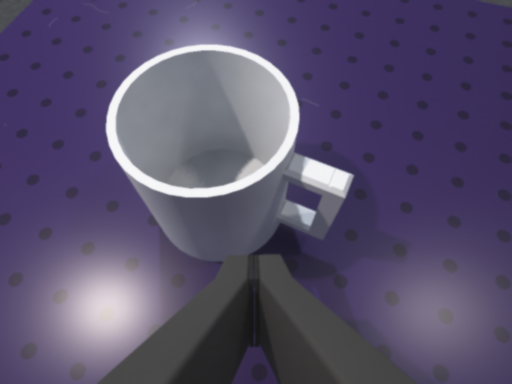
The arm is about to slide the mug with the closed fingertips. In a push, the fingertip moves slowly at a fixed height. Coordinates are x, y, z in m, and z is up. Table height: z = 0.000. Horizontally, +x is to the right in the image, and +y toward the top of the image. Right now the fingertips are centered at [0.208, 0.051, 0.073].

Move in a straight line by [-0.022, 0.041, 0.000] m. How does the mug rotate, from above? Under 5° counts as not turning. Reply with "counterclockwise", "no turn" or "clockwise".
clockwise
